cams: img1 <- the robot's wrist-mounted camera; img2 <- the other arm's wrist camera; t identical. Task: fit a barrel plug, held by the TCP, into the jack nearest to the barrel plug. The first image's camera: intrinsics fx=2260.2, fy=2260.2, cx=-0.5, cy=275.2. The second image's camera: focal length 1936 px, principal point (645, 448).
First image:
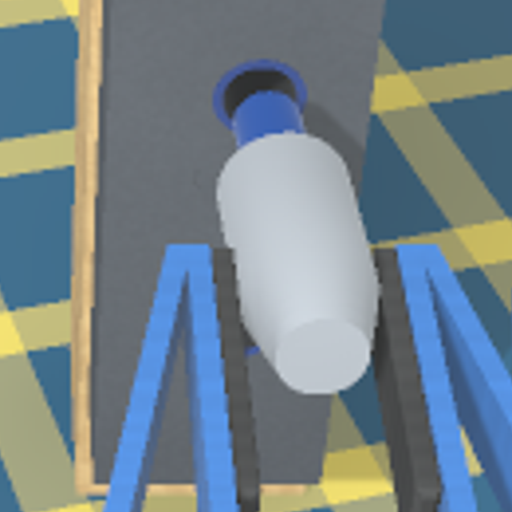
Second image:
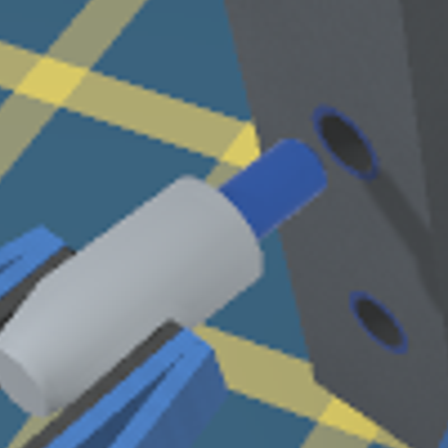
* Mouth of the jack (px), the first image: (259, 98)
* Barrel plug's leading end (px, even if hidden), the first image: (265, 115)
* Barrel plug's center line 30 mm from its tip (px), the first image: (317, 335)
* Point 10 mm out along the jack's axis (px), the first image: (271, 172)
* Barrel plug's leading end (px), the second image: (309, 160)
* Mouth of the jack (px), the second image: (345, 143)
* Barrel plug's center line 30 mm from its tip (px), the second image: (41, 363)
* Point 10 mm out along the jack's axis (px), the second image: (264, 211)
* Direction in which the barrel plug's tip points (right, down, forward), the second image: [0.60, -0.60, 0.53]
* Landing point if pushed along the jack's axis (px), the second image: (343, 131)
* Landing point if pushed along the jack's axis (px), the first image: (260, 84)

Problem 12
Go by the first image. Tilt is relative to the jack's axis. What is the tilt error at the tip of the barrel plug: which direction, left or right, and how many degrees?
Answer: Left, 2°

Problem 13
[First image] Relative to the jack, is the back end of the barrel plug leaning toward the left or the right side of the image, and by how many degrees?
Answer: Toward the right side, 2 degrees

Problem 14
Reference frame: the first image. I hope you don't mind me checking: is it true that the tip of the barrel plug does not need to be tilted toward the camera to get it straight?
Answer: No

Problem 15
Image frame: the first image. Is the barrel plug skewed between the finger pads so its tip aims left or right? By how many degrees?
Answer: Left, 2°

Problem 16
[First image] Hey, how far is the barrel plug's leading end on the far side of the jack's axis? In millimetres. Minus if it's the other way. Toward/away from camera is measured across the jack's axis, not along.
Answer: -1.4

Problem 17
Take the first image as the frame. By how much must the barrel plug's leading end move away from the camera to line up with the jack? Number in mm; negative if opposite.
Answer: 1.4

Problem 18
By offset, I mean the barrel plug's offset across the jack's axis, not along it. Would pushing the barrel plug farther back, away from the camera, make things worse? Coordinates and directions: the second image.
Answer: No

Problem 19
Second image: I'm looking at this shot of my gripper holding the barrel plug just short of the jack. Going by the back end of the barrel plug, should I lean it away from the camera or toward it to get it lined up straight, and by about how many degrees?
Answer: Away from the camera, 5°
